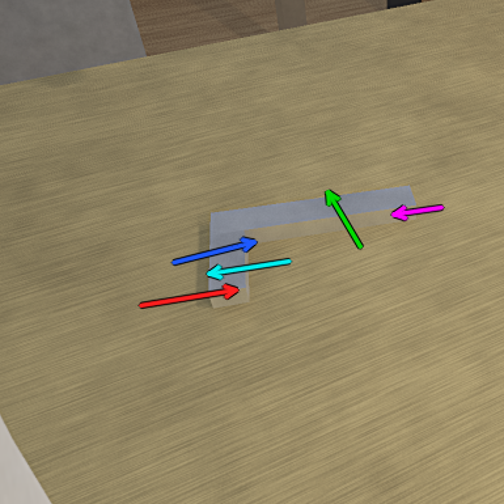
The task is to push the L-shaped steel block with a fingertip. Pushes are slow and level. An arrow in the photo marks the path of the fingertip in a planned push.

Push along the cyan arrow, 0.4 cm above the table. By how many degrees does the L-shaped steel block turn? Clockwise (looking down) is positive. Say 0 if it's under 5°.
12
